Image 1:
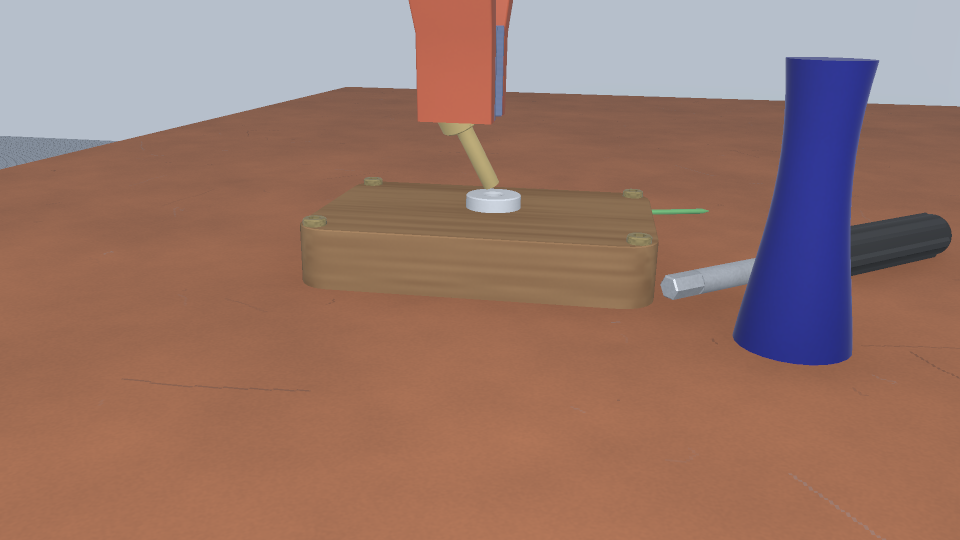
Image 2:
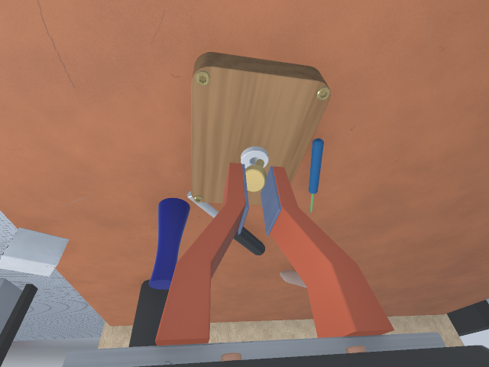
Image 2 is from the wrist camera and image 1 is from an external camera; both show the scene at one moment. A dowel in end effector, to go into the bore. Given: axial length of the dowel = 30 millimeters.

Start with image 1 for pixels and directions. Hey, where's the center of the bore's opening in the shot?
[493, 193]
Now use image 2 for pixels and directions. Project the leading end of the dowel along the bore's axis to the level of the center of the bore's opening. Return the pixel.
[259, 160]
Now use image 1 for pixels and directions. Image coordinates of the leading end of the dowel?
[491, 184]
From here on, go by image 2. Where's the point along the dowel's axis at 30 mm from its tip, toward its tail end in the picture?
[253, 180]
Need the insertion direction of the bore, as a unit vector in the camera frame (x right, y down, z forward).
[-0.07, -0.75, 0.66]
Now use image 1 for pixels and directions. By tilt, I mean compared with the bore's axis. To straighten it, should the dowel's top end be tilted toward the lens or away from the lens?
Away from the lens, 16 degrees.
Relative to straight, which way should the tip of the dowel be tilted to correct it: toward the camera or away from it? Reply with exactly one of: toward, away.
toward
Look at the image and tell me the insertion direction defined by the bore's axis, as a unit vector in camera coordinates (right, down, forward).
[-0.02, 0.95, 0.30]
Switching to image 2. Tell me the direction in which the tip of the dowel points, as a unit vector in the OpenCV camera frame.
[0.18, -0.37, 0.91]
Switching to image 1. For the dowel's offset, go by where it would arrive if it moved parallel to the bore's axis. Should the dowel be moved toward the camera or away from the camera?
toward the camera
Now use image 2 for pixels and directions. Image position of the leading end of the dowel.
[260, 163]
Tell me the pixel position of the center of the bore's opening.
[254, 161]
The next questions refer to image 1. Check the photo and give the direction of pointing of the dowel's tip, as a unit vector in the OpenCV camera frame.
[0.41, 0.77, 0.49]
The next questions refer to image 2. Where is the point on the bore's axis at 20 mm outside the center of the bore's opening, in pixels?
[258, 185]
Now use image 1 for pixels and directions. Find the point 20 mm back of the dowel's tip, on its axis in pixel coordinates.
[465, 131]
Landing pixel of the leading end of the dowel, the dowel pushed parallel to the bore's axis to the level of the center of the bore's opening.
[491, 192]
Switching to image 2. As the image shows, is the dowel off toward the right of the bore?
Yes
